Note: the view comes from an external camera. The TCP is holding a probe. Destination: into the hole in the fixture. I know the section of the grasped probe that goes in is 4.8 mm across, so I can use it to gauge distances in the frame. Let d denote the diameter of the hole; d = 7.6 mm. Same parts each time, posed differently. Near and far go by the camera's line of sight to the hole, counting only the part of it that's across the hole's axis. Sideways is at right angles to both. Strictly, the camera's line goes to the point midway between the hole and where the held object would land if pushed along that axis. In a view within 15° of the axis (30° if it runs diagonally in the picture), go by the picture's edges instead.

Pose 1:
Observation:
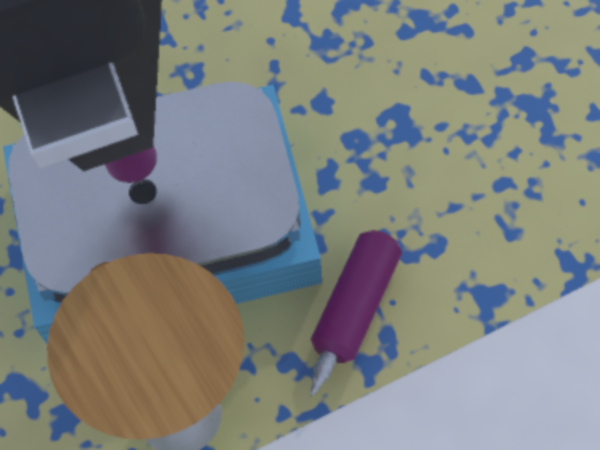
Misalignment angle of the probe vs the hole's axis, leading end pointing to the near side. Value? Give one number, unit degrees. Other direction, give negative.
-2
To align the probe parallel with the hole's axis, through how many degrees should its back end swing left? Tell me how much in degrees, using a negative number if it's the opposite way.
-2
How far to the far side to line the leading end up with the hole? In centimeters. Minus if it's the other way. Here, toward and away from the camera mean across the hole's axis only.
-0.13
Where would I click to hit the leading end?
(141, 182)
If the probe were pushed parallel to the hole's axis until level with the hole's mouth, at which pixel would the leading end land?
(143, 186)
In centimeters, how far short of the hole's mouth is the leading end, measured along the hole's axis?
0.23 cm

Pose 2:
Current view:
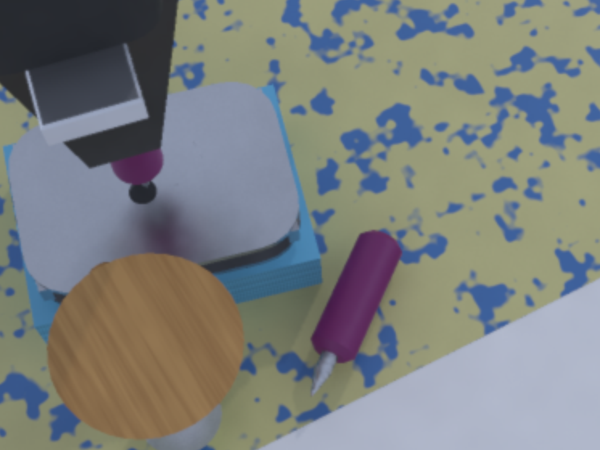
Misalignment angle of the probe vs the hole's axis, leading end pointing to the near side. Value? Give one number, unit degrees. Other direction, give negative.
0
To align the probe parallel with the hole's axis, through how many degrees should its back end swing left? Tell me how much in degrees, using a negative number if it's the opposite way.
0
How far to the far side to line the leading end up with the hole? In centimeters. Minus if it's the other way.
0.00
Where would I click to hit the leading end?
(146, 186)
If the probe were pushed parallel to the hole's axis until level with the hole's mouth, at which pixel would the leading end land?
(147, 189)
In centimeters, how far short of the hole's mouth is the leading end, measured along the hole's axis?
0.19 cm

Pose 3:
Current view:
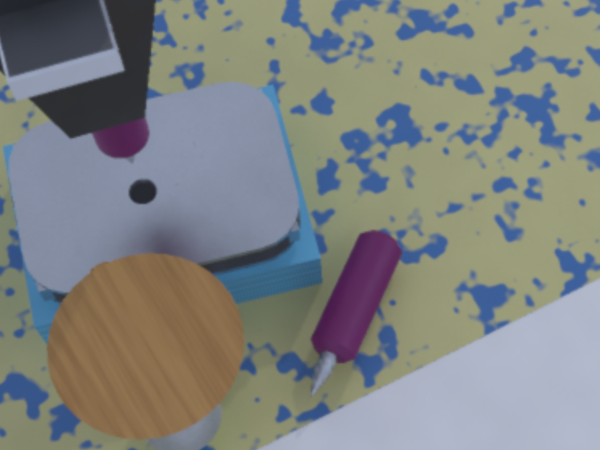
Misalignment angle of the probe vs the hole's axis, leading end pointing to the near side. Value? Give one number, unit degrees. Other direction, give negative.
0
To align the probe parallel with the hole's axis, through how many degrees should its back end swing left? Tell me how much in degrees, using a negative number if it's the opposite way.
0
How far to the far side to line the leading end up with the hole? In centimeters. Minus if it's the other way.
0.00
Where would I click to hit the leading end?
(132, 162)
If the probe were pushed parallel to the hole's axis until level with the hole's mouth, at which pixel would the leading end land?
(142, 191)
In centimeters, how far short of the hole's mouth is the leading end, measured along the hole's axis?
1.67 cm

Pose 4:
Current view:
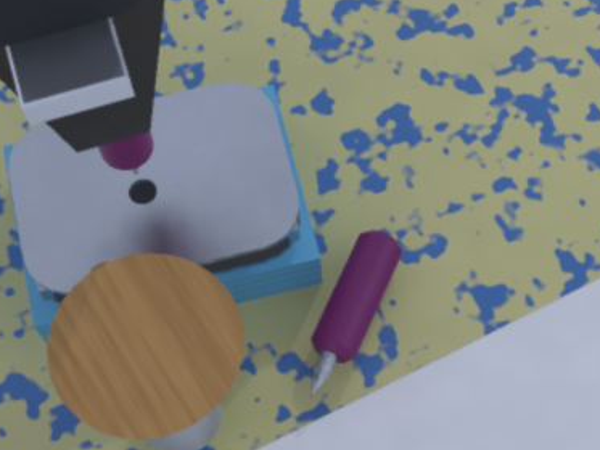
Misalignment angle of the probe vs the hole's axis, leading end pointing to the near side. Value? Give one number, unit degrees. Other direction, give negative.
0
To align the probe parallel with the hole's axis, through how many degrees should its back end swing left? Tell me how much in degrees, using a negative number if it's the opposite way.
0
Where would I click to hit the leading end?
(136, 173)
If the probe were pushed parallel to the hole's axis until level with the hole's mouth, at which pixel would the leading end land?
(143, 191)
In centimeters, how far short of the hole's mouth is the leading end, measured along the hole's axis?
1.07 cm
